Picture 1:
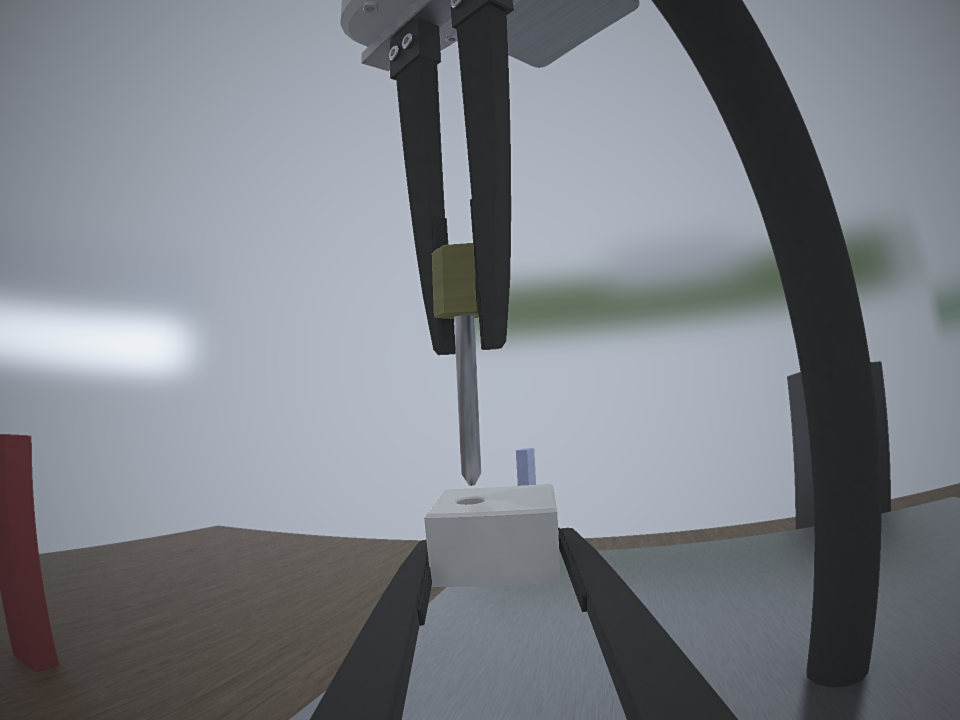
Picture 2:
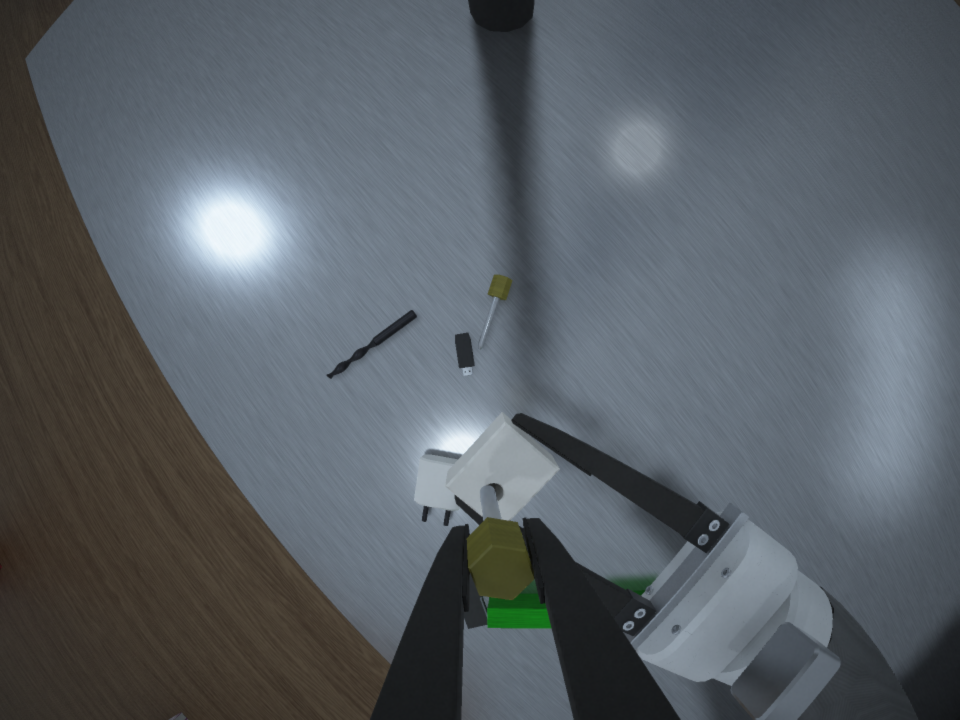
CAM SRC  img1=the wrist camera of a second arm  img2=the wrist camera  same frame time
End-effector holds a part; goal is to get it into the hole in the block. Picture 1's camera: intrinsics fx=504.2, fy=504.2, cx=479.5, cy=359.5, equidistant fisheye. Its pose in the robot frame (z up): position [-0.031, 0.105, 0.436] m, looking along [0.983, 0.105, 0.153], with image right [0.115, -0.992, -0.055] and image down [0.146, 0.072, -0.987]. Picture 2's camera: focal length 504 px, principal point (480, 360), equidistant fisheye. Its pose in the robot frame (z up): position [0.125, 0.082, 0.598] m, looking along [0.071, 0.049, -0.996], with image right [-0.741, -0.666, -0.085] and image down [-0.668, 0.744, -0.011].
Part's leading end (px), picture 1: (471, 484)
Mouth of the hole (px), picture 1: (470, 500)
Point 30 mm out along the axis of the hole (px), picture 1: (461, 387)
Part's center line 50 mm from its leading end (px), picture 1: (463, 298)
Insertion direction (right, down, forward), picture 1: [0.08, 1.00, -0.02]
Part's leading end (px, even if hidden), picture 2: (486, 489)
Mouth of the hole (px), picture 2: (493, 493)
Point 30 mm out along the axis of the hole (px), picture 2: (497, 526)
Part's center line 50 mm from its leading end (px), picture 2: (498, 550)
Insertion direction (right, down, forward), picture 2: [-0.01, -0.08, 1.00]
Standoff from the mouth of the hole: 3.4 mm
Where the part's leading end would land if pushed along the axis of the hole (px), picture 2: (486, 486)
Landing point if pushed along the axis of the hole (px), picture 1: (472, 497)

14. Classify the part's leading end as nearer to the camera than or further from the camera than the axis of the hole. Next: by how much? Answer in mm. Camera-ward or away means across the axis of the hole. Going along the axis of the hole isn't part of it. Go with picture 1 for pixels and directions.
Further, 3.5 mm

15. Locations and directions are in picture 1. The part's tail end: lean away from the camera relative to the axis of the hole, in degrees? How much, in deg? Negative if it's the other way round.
-1

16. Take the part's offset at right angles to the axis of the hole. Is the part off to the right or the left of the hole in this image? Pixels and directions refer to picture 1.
The right

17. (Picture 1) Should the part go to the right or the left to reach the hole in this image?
The left

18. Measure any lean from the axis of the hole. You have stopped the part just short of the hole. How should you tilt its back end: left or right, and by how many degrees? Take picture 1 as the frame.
Left, 2°

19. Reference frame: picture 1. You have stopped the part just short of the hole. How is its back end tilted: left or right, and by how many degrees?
Right, 2°

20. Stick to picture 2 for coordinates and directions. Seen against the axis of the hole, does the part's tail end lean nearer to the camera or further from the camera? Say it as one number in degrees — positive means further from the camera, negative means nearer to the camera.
-1

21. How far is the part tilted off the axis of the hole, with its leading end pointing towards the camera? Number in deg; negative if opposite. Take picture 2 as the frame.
-1
